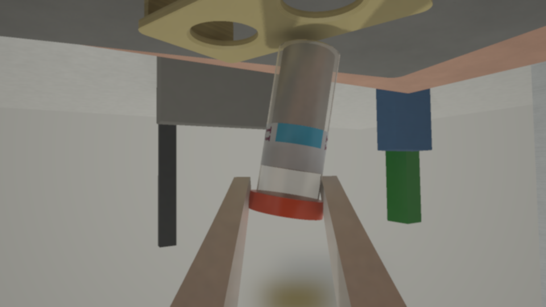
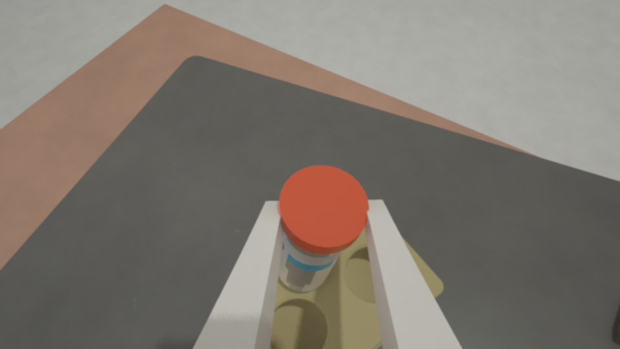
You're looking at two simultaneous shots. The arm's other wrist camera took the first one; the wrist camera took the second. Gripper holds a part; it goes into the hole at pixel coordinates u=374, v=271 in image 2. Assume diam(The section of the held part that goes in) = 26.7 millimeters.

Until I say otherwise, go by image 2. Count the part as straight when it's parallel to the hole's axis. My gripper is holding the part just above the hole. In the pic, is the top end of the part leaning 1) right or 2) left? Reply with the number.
1
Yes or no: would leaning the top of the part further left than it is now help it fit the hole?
yes
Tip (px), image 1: (309, 50)
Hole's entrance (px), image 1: (224, 36)
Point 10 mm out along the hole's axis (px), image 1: (224, 59)
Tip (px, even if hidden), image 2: (302, 265)
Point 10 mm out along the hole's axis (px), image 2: (376, 265)
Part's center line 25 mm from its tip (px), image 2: (308, 248)
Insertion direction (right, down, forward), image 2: [0.04, 0.53, 0.85]
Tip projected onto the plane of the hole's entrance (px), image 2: (303, 269)
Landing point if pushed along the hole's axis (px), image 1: (309, 35)
